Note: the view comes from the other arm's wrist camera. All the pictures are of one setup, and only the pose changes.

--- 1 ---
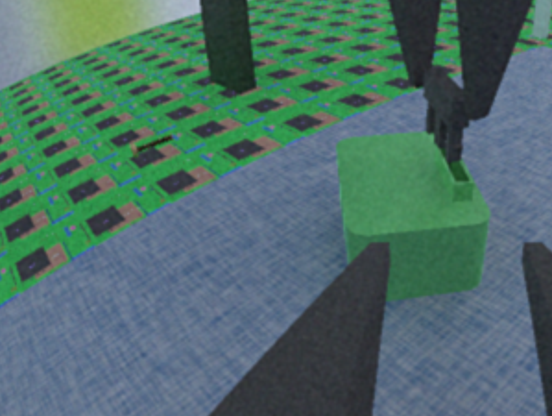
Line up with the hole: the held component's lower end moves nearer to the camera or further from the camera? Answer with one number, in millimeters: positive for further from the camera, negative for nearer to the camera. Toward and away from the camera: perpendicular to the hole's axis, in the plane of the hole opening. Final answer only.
+2
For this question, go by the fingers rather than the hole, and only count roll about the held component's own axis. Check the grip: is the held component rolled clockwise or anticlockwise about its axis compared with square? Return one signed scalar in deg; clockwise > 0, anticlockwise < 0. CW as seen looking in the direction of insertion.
+14.7
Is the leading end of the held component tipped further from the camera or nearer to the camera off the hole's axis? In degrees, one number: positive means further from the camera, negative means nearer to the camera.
+0.9
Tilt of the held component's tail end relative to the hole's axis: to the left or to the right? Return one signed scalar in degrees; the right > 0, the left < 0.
+0.3
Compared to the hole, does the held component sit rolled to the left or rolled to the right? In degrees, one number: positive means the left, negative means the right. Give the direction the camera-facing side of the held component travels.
-6.6
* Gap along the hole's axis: 11 mm

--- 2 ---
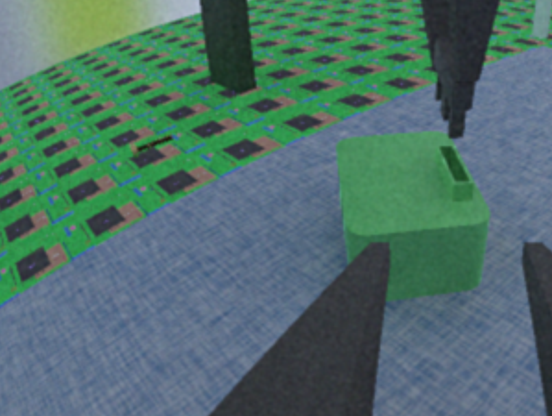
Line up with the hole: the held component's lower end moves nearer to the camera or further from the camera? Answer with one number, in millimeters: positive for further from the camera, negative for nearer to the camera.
-4
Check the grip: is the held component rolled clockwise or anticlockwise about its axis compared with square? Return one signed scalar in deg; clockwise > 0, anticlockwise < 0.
+0.9
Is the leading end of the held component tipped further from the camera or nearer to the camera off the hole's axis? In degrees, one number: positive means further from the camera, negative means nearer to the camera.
+14.3
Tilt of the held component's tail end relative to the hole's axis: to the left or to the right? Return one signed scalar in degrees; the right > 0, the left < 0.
+2.4
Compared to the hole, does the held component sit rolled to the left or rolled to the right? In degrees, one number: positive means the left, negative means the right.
0.0
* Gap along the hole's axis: 24 mm

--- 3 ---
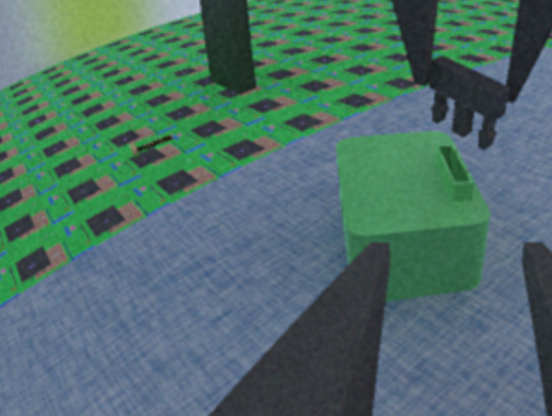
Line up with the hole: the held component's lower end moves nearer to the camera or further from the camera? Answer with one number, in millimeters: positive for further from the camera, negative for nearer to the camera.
+2
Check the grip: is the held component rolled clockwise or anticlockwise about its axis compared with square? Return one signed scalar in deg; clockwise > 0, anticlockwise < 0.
+27.7
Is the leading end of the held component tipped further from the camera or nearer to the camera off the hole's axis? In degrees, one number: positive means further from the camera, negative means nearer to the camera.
+9.7
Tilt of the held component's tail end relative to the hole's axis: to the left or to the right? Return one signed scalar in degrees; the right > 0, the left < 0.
+1.9
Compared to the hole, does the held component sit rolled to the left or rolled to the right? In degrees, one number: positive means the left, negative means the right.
-36.1
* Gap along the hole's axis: 18 mm

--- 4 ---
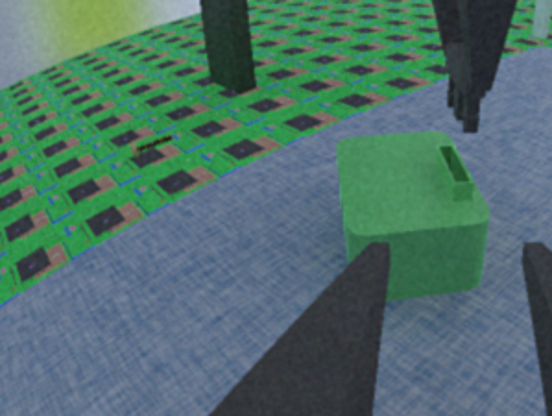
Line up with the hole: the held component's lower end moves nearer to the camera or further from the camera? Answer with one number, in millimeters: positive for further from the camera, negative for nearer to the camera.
-6
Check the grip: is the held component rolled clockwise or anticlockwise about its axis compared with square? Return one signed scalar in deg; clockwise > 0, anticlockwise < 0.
0.0
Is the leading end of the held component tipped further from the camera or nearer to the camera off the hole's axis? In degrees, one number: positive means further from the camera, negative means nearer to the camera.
0.0
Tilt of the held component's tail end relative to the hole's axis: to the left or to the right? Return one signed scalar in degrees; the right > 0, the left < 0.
0.0
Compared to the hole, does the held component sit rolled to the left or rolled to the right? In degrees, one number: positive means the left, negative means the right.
-0.8
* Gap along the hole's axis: 22 mm
